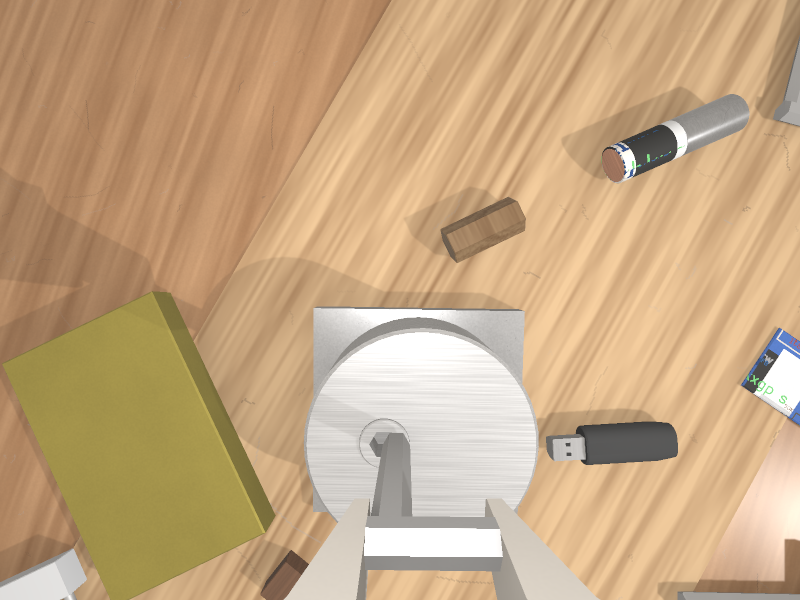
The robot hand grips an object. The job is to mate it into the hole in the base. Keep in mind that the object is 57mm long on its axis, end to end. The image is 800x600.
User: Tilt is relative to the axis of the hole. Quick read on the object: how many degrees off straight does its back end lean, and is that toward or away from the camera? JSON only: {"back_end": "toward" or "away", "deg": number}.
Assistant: {"back_end": "toward", "deg": 5}
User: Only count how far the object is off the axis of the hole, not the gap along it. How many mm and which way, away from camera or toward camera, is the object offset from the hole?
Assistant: 1.1 mm toward the camera.
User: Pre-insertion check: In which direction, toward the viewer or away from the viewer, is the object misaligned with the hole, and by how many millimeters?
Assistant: Toward the viewer, 1.1 mm
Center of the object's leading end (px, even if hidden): (396, 444)
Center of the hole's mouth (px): (384, 444)
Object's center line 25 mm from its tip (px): (394, 478)
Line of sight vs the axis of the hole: 23°
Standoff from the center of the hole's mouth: 2.0 mm
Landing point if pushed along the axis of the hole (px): (396, 441)
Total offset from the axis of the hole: 3.8 mm
